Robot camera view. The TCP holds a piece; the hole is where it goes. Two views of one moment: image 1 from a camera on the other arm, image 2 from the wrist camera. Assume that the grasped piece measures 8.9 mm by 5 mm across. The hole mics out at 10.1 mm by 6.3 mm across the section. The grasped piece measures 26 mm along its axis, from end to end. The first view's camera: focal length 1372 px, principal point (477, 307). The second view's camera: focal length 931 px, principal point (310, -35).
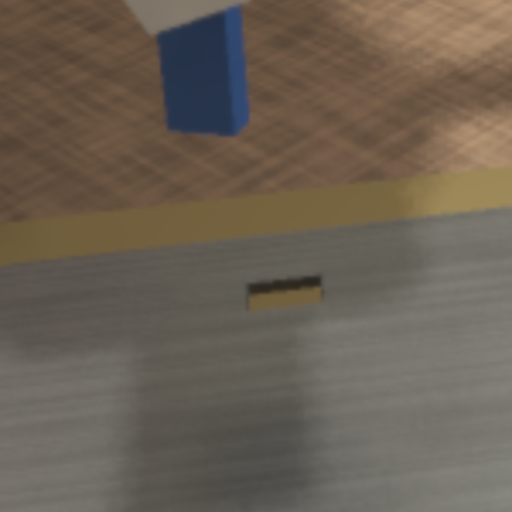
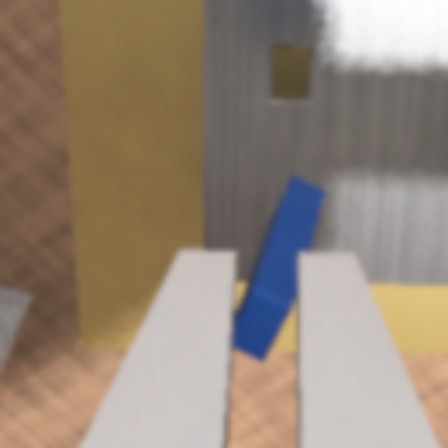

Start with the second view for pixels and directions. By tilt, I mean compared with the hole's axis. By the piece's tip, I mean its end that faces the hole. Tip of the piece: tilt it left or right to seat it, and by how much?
Left by 10°
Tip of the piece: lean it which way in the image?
Left
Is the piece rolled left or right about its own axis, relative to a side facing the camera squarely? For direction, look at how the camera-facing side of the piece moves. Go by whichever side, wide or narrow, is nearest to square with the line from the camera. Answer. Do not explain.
Right
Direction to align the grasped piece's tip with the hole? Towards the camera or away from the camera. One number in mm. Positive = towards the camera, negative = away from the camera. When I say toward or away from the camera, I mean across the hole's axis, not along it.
5.8
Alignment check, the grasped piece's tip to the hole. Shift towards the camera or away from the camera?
Towards
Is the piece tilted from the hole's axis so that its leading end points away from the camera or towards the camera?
Away
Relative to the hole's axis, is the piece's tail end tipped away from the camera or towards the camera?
Towards
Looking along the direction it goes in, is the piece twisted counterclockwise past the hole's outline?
No.
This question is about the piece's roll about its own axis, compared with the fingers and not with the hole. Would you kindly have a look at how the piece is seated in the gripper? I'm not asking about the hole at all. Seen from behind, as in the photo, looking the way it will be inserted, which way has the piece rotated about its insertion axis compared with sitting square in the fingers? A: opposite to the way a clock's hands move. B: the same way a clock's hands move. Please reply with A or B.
B
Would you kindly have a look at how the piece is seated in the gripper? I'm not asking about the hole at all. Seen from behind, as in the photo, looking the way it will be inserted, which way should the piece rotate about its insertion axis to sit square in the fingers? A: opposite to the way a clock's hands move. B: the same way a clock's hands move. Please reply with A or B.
A
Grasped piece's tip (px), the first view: (209, 128)
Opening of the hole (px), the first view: (284, 291)
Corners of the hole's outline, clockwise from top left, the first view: (247, 282), (319, 273), (322, 301), (247, 309)
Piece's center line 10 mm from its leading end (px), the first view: (201, 50)
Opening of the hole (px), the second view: (291, 74)
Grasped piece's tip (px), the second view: (296, 206)
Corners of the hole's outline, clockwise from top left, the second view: (273, 46), (311, 47), (309, 102), (271, 101)
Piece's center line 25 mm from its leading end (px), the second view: (259, 323)
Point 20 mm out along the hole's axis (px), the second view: (291, 141)
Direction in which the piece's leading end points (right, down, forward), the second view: [0.16, -0.29, 0.94]
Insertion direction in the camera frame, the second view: [-0.02, -0.37, 0.93]
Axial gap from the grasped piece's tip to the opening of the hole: 27.6 mm
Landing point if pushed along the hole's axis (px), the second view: (295, 105)
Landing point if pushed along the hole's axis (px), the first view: (242, 300)
